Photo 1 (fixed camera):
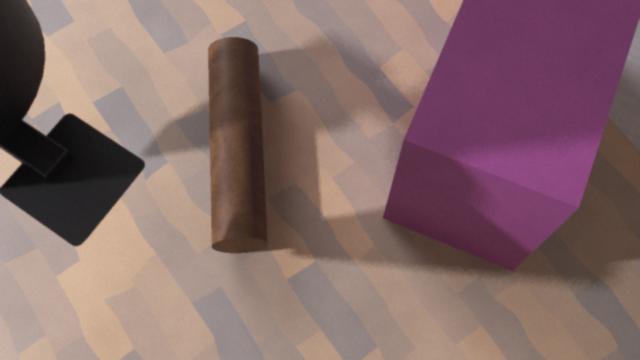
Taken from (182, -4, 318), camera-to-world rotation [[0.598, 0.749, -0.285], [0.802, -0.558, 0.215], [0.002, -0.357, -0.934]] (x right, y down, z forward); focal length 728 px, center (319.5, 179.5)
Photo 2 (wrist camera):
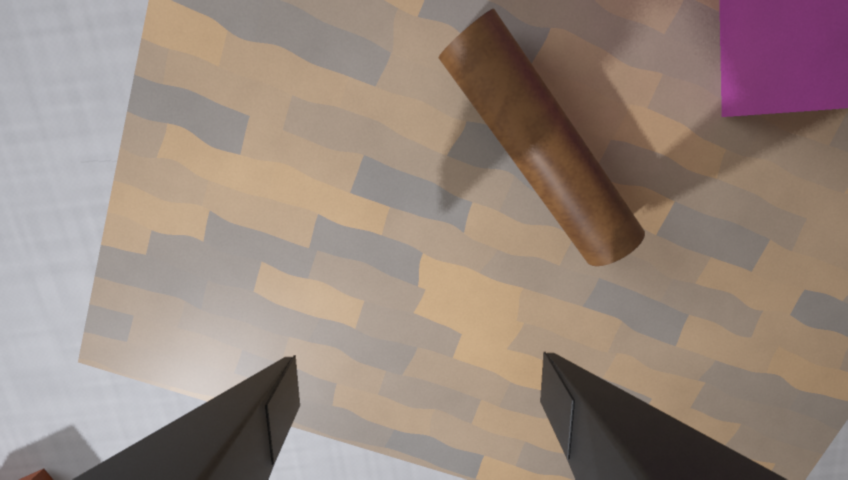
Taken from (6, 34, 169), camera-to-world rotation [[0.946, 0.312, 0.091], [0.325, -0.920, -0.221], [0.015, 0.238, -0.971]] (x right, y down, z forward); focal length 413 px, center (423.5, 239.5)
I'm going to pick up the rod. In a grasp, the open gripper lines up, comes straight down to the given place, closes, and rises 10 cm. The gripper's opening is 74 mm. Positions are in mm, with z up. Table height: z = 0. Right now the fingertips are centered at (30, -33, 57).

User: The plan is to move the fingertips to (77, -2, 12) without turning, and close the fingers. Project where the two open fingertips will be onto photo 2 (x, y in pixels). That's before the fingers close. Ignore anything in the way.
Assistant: (461, 285) and (644, 283)

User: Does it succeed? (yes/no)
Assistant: no

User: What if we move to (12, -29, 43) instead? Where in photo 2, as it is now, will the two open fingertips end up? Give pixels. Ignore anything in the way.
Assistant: (260, 333) and (485, 329)
